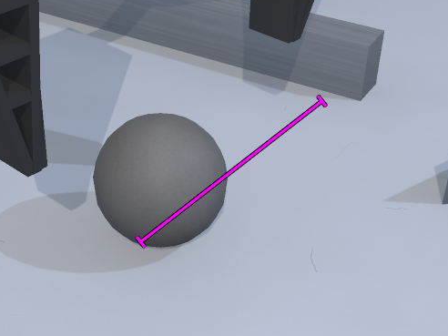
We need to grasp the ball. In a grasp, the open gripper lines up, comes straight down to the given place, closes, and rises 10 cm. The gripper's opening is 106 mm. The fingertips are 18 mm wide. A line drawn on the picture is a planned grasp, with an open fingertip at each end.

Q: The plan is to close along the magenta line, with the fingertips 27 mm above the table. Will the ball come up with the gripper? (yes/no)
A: no
